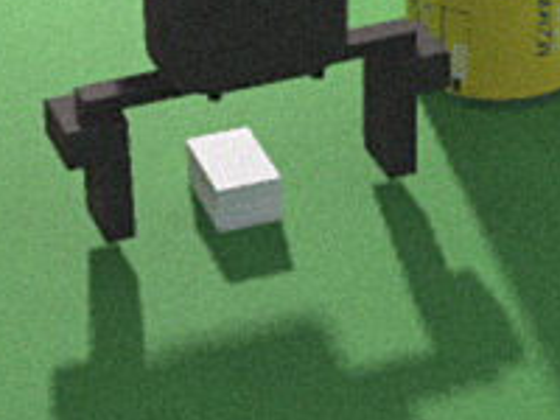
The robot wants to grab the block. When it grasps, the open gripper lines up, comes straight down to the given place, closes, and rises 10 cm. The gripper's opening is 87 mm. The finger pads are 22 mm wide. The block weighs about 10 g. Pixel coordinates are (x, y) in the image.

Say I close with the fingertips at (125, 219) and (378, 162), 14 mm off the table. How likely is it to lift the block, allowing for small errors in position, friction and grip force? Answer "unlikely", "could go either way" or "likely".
could go either way
